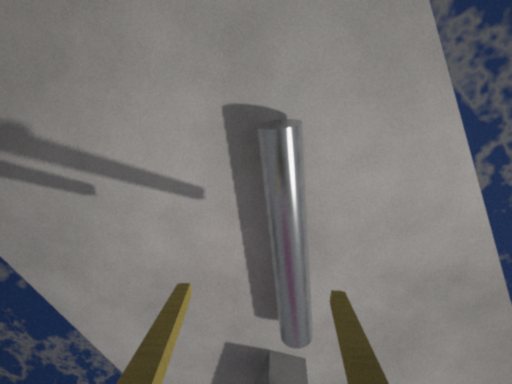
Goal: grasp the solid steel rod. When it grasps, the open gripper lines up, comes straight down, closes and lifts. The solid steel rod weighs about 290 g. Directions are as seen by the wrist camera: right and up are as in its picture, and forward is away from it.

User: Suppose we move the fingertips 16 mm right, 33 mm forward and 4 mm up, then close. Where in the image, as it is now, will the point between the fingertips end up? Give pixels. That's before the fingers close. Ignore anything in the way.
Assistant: [291, 260]

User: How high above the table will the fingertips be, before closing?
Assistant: 19 mm

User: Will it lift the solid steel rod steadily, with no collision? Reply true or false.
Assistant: false

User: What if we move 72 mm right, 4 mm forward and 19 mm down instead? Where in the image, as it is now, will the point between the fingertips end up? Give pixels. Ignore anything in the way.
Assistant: [445, 336]

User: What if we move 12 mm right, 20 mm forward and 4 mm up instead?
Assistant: [287, 267]

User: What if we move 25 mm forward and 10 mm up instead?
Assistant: [259, 251]

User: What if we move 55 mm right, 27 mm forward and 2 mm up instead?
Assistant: [377, 268]

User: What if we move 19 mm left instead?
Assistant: [208, 292]

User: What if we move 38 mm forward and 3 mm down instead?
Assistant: [259, 272]
